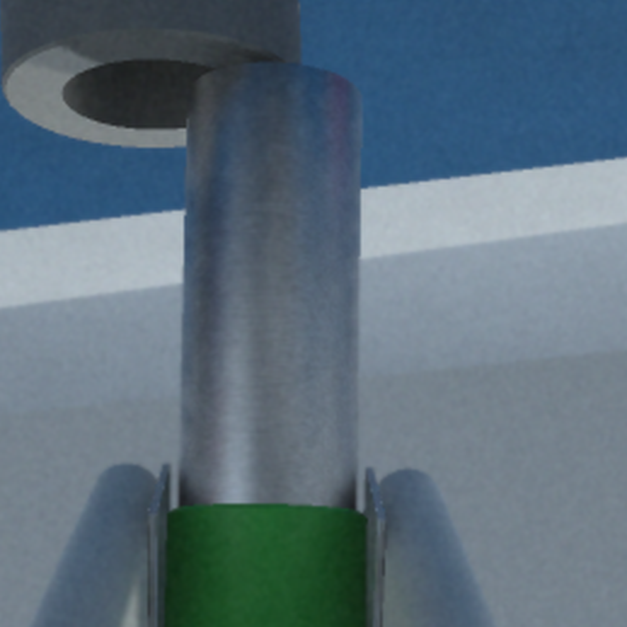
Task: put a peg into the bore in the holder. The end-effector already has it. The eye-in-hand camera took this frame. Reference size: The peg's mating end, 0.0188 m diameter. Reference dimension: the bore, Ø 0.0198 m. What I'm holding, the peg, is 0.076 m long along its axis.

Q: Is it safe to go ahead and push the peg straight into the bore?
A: Not yet. Tilt the peg's rear end 3 deg right, pivoting on its tip. Shift the peg 0.0130 m left and 0.0019 m away from the camera. Then slide it straight in.
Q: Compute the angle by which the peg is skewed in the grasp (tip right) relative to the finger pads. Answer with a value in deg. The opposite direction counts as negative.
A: 0
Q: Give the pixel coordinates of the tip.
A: (275, 99)
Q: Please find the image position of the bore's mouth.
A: (154, 96)
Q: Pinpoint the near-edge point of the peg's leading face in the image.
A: (278, 62)
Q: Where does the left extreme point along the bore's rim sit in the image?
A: (62, 98)
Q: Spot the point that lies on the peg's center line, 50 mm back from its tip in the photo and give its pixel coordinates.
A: (266, 562)
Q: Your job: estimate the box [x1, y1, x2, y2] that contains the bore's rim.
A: [62, 59, 245, 129]
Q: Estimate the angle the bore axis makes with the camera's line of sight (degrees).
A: 68 deg
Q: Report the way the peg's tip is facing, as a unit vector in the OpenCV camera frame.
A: [0.01, -0.99, 0.10]
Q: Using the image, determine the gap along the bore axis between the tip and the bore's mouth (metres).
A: 0.0012 m
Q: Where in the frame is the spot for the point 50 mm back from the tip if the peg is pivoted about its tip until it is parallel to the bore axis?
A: (292, 562)
